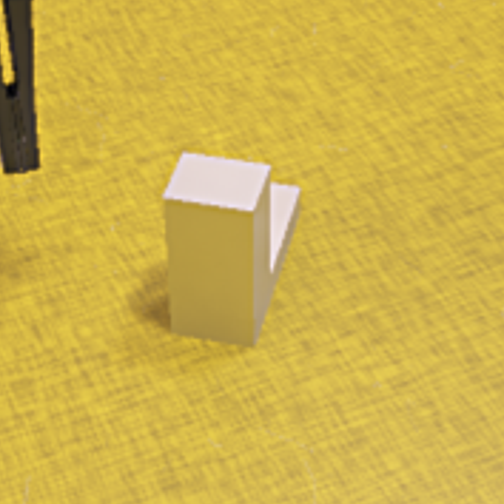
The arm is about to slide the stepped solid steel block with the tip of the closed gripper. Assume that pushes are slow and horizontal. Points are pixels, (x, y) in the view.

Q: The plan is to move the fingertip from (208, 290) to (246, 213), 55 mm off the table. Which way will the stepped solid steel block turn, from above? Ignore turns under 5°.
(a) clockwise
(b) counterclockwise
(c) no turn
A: b
